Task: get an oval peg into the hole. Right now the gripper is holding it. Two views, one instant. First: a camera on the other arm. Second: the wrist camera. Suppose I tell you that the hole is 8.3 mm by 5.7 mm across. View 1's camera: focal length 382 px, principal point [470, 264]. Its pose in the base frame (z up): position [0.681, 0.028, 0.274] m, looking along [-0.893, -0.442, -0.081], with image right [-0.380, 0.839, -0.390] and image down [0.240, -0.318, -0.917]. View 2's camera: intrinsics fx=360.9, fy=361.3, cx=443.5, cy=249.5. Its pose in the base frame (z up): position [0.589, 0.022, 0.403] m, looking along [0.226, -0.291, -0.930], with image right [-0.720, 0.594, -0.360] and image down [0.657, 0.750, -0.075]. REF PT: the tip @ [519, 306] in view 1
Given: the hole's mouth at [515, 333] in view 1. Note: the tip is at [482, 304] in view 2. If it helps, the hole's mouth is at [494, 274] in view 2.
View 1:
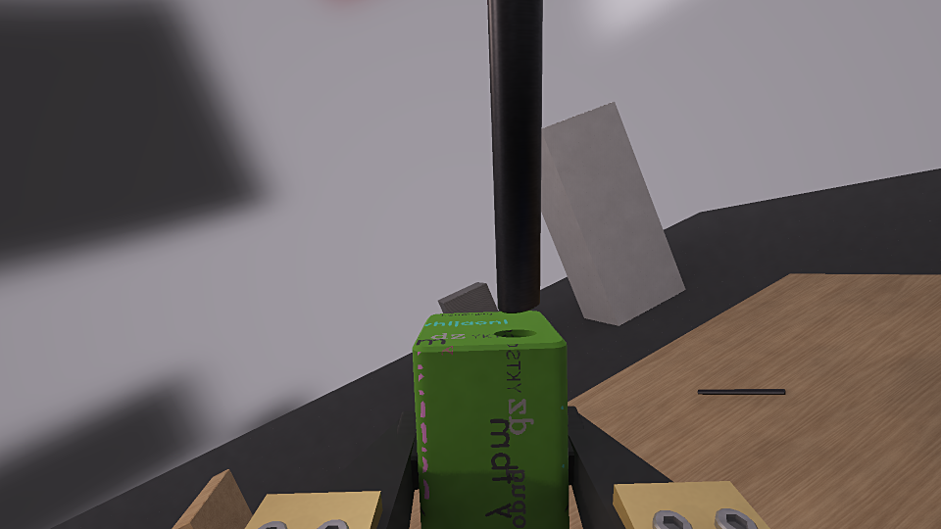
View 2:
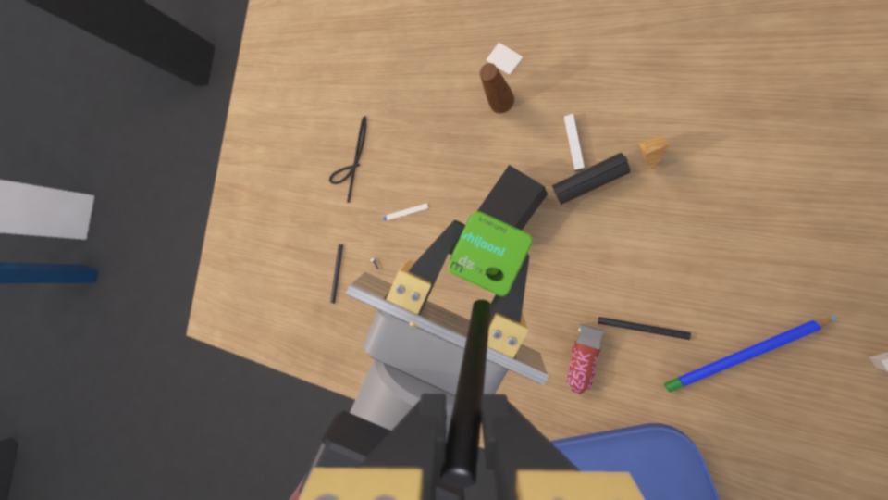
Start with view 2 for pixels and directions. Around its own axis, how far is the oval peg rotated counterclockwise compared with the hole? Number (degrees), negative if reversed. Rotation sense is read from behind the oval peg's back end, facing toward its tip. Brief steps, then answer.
Across its tip, its midline runs from [474, 303] to [490, 304]
Matched to the hole, that would run from [474, 300] to [489, 307]
So it's rolled about 25° counterclockwise
So: 25

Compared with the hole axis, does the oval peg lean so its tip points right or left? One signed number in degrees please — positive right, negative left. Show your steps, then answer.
Tip at [482, 304]
50 mm back along its center line: [470, 384]
If it were straight, that would be at [495, 345]
The difference has a component of 23.4 px left
At about 3.68 px/mm, that's 23.4 / 3.68 = 6.4 mm
Its back end leans asin(6.4 / 50) = 7° that way, so its tip points right
So: 7

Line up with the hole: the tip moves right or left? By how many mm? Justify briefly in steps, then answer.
Tip at [482, 304], hole at [494, 274]
Gap along the axis ≈ 7.8 mm
Pushed straight in, it lands at [480, 300]
Its miss has a component of 13.7 px left
Scale that way ≈ 2.35 px/mm
Offset = 13.7 / 2.35 = 5.8 mm
So: Right, 5.8 mm

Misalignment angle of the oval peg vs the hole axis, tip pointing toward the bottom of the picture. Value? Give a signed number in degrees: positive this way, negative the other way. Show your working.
Tip at [482, 304]
50 mm back along its center line: [470, 384]
If it were straight, that would be at [495, 345]
The difference has a component of 41.5 px toward the bottom of the picture
At about 3.57 px/mm, that's 41.5 / 3.57 = 11.6 mm
Its back end leans asin(11.6 / 50) = 13° that way, so its tip points toward the top of the picture
So: -13

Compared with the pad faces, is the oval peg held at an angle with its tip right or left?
Right

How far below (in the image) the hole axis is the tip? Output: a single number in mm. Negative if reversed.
11.2
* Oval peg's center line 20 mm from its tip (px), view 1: [517, 180]
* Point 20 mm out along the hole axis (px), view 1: [512, 230]
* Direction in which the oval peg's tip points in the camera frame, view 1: [0.05, 0.94, 0.34]
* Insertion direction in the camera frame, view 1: [0.03, 1.00, 0.08]
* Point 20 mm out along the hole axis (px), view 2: [500, 281]
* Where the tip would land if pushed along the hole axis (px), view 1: [520, 354]

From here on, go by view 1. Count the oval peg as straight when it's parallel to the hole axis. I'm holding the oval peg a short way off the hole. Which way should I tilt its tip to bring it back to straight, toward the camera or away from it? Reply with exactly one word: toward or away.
toward

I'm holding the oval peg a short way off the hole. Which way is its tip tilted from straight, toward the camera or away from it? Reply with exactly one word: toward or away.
away
